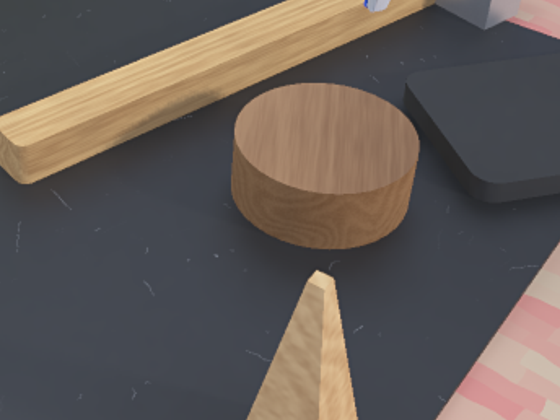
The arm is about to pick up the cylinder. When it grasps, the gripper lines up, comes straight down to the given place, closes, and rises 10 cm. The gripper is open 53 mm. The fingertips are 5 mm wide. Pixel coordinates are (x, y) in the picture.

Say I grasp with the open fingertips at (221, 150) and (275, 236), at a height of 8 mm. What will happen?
A finger catches its edge, and pushes it aside.
